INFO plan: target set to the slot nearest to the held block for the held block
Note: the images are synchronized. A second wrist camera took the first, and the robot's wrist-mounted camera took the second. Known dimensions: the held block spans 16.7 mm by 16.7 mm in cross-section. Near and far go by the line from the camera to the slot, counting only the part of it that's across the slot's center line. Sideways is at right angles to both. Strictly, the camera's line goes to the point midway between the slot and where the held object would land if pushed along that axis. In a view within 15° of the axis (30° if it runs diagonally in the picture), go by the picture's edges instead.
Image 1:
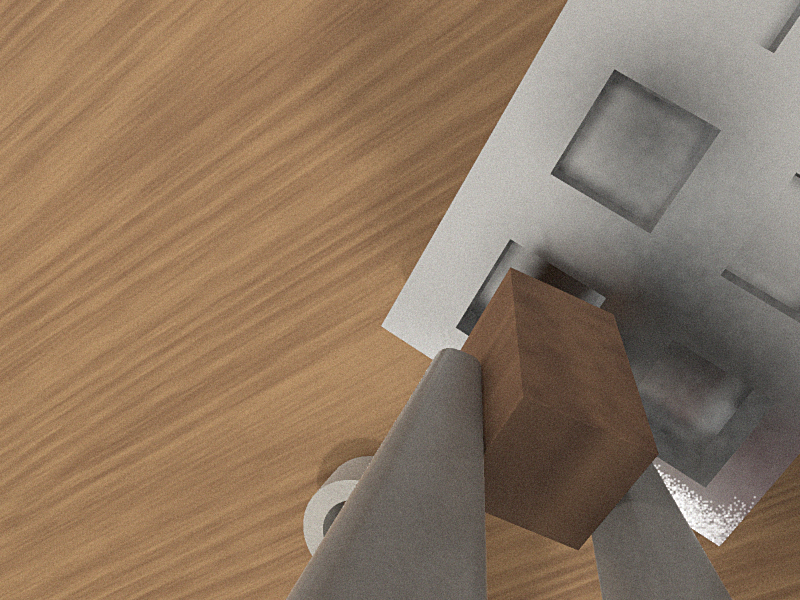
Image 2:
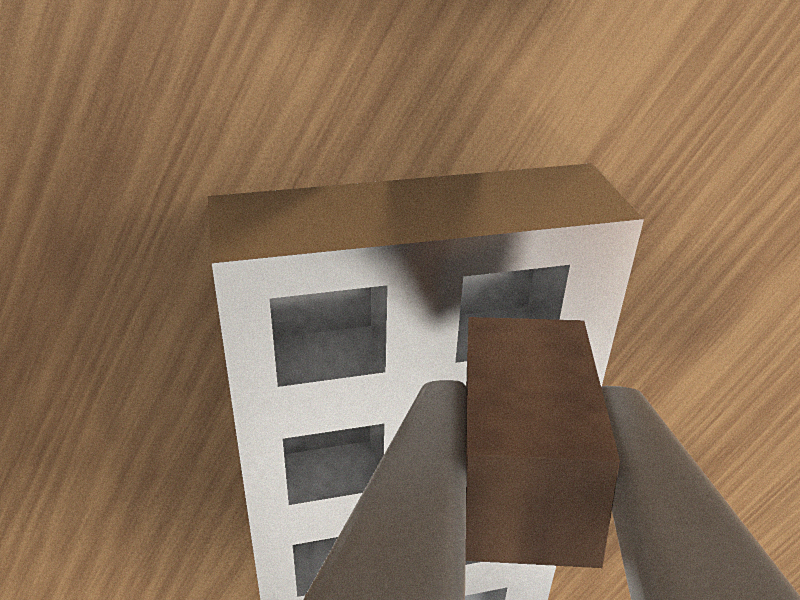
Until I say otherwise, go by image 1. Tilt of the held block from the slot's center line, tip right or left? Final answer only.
Left
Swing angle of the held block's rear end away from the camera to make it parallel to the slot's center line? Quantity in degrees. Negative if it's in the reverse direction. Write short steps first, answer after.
Tip at x=533, y=335
30 mm back along its center line: x=551, y=473
If it were straight, that would be at x=498, y=405
The difference has a component of 39.9 px away from the camera
At about 8.19 px/mm, that's 39.9 / 8.19 = 4.9 mm
Its rear end leans asin(4.9 / 30) = 9° that way, so its tip points toward the camera
Final answer: -9
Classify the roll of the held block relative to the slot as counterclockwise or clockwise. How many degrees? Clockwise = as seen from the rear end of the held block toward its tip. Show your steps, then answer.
Across its tip, its midline runs from x=482, y=312 to x=582, y=357
Matched to the slot, that would run from x=483, y=311 to x=581, y=358
So it's rolled about 2° counterclockwise
Final answer: 2° counterclockwise
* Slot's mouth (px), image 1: x=528, y=313
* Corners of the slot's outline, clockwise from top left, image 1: x=510, y=238, x=606, y=298, x=546, y=385, x=455, y=327
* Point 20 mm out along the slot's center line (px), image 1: x=508, y=347
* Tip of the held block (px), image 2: x=522, y=366
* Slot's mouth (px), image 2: x=511, y=315
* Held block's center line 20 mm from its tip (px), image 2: x=531, y=452
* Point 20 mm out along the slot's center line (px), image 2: x=558, y=400
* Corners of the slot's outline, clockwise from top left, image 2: x=463, y=276, x=570, y=264, x=553, y=349, x=455, y=362
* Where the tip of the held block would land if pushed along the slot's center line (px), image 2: x=497, y=320
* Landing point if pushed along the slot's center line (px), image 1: x=542, y=316
